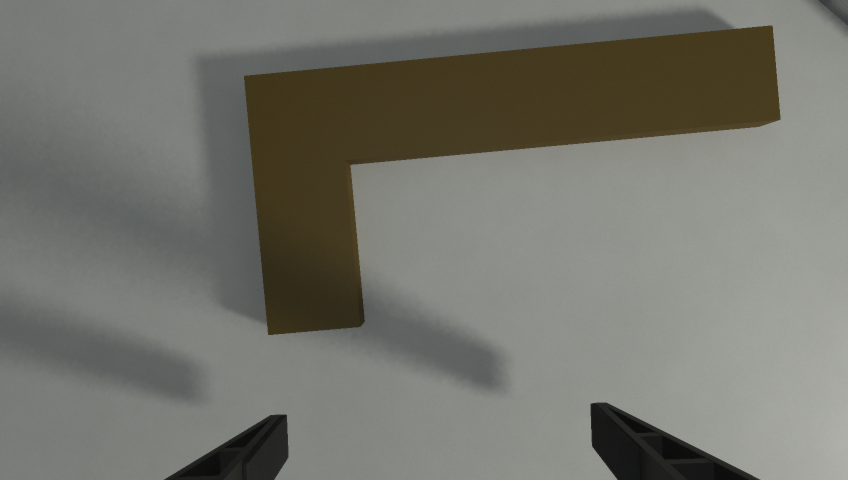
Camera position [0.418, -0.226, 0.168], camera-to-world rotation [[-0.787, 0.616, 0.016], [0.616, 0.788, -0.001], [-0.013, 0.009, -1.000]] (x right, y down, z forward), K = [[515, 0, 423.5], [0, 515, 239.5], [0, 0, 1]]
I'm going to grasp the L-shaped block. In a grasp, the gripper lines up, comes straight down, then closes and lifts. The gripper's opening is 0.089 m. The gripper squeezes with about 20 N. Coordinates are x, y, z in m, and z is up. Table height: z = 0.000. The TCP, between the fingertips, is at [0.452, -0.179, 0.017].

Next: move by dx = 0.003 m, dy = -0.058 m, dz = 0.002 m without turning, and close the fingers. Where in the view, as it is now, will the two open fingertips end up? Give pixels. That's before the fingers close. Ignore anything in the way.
[156, 285] and [461, 273]

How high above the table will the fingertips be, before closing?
0.019 m

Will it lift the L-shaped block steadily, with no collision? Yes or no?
No

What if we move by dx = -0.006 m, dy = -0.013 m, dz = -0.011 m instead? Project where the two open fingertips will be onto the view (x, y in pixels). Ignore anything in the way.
[286, 376] and [568, 366]

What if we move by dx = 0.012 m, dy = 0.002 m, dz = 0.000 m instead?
[259, 465] and [561, 454]

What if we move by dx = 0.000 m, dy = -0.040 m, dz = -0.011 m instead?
[221, 323] and [502, 312]
